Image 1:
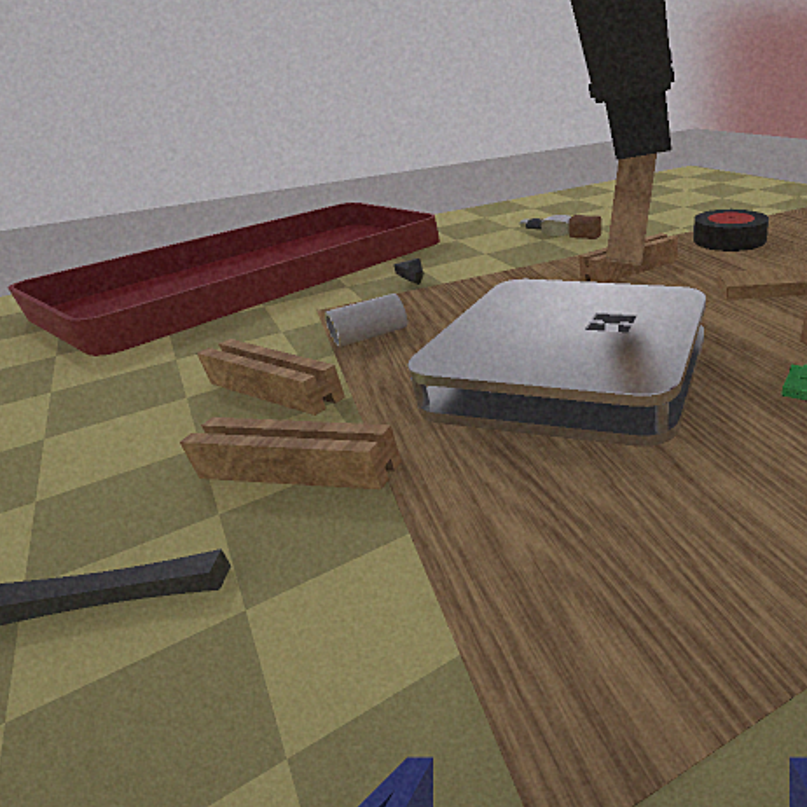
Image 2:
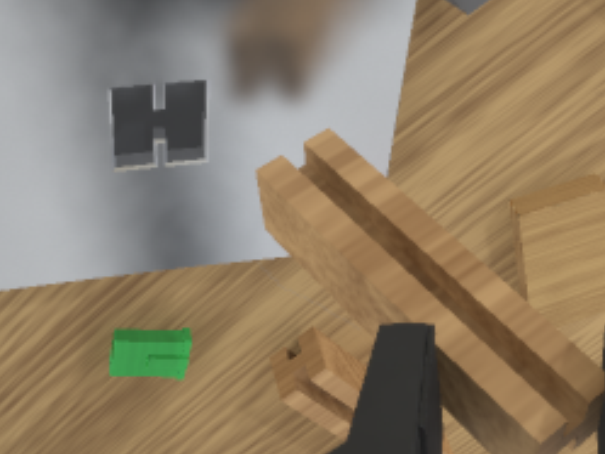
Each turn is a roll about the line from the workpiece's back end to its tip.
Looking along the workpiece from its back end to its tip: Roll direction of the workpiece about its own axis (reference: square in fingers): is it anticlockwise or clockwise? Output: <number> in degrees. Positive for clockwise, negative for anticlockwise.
+8.6
